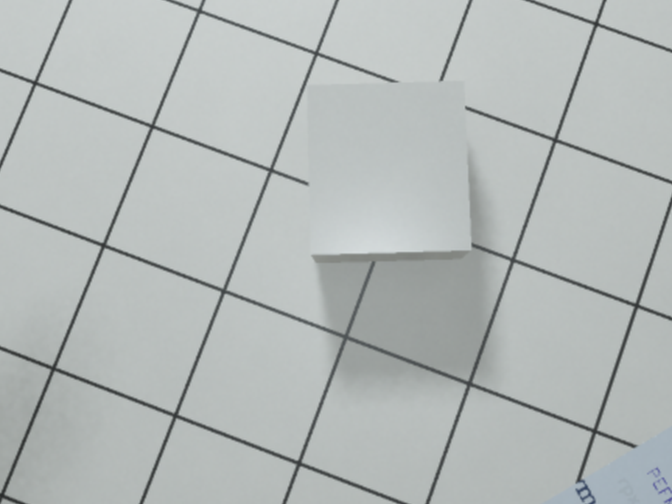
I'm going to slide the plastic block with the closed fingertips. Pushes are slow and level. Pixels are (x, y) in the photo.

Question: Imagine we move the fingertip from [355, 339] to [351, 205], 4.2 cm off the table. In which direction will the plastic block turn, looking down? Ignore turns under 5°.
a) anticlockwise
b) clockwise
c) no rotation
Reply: b
